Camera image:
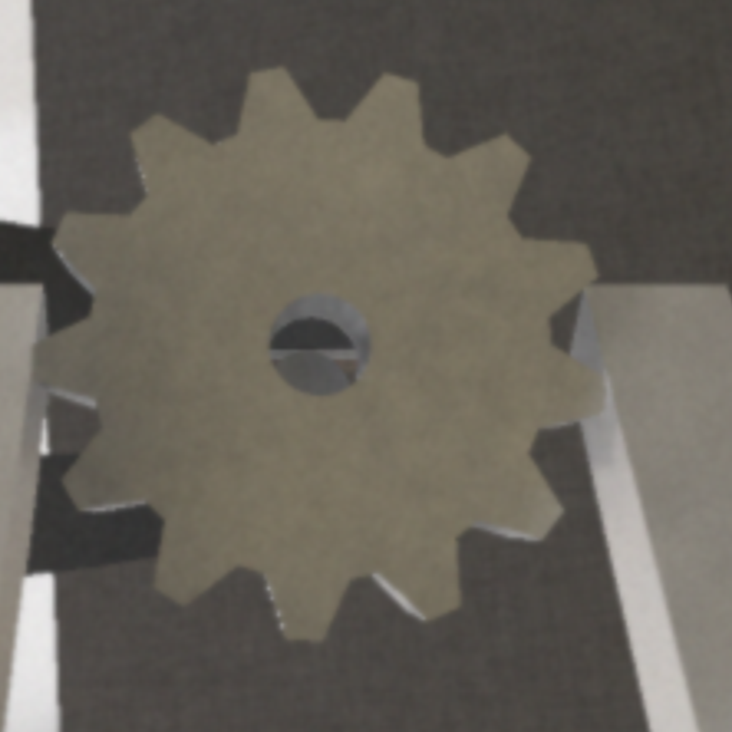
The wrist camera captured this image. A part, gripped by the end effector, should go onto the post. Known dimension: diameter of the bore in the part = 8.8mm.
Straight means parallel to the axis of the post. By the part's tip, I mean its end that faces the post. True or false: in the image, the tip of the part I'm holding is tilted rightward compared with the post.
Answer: True
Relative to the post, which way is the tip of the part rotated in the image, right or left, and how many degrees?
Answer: Right, 3 degrees
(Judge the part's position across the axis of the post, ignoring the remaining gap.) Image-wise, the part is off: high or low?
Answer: High
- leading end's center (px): (311, 362)
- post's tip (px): (307, 392)
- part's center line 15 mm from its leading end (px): (319, 345)
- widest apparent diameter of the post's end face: 84 px
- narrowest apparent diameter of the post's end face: 82 px
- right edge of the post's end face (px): (349, 392)
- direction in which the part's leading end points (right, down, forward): [0.00, 0.16, 0.99]
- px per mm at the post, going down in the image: 10.2
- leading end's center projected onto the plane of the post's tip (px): (307, 367)
